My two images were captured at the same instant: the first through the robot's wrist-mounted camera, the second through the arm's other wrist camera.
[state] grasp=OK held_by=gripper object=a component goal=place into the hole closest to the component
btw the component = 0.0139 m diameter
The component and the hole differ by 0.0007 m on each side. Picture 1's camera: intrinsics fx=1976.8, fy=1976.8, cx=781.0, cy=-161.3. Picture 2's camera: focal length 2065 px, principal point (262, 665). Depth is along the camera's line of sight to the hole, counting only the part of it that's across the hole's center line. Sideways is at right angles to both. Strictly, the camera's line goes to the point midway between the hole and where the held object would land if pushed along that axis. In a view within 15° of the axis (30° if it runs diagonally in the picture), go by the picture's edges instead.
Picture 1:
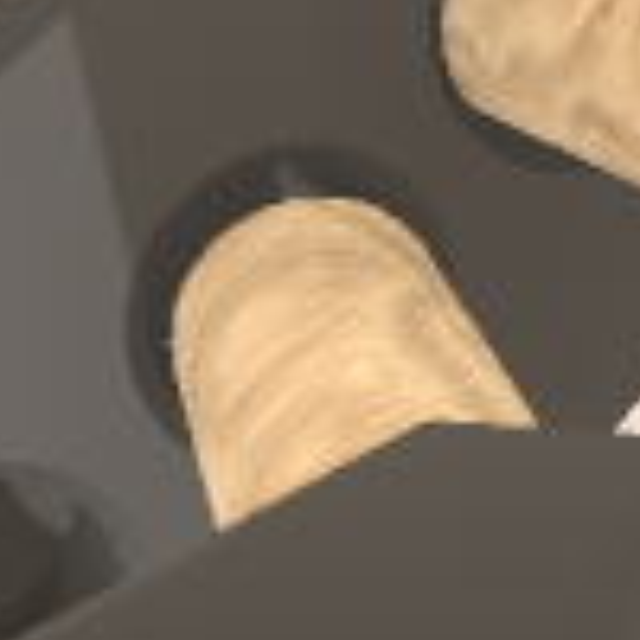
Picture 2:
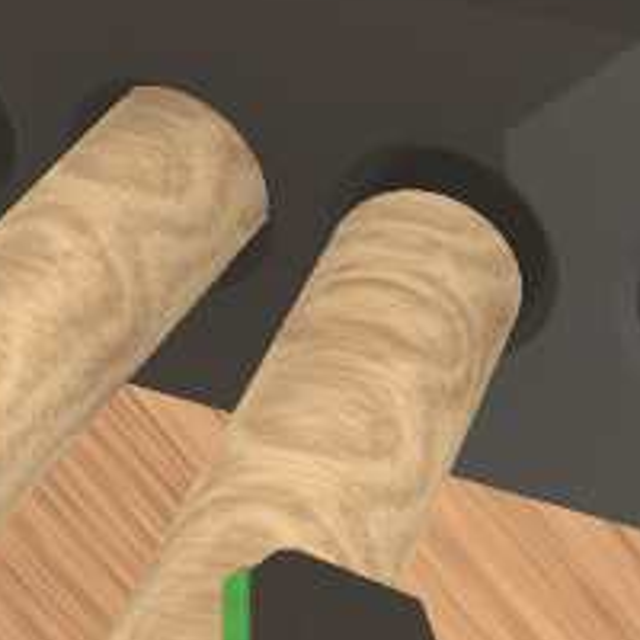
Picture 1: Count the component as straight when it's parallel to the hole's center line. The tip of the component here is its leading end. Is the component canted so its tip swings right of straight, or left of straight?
Right

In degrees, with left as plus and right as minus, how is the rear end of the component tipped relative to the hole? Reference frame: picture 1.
+5°

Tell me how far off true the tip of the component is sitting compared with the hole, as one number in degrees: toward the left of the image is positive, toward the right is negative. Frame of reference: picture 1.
-5°

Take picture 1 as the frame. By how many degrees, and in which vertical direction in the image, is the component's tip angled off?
7° up

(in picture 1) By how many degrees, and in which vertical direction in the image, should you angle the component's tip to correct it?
7° down

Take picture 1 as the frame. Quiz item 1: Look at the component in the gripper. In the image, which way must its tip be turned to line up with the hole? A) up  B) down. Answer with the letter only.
B
